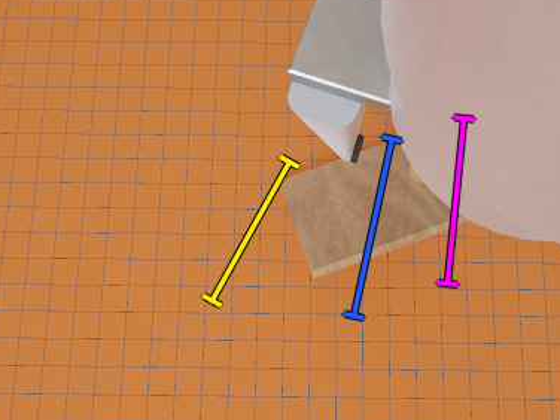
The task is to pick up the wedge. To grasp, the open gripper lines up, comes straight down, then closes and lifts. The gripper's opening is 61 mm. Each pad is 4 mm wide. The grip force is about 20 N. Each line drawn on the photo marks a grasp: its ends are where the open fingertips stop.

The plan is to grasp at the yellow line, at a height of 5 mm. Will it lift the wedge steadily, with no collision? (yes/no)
no
